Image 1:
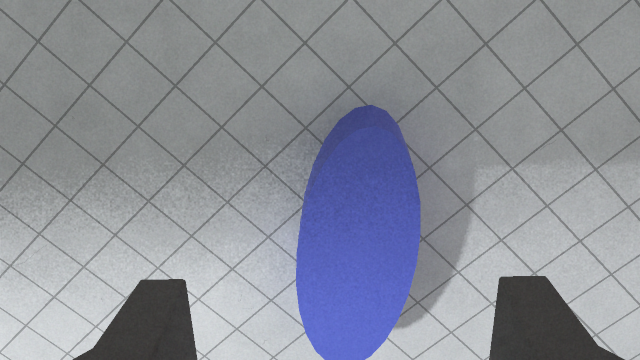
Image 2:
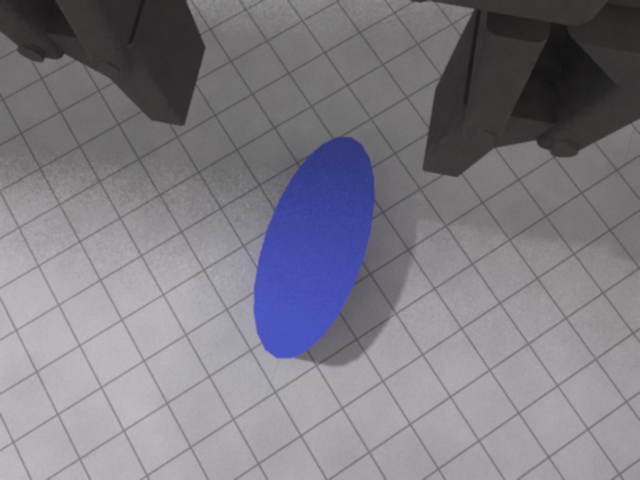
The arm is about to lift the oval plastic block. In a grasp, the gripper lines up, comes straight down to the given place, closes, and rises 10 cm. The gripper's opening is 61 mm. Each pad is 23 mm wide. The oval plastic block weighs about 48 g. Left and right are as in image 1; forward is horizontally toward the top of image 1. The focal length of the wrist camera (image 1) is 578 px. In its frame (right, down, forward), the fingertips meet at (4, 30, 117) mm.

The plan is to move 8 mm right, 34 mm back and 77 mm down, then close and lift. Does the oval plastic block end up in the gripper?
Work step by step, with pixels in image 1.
Open fingertips: (272, 261) and (448, 259)
Their height above the table: 4 mm
Way in: clear.
The fingers overlap it by 16 mm from their tips.
Width at the pads: 38 mm
Once gripped, the pads press on it head-on.
Weight: about 48 g
Center of mass: (355, 242), 11 mm horizontally from the middle of where it's gripped
The pads can hold that.
Answer: Yes.
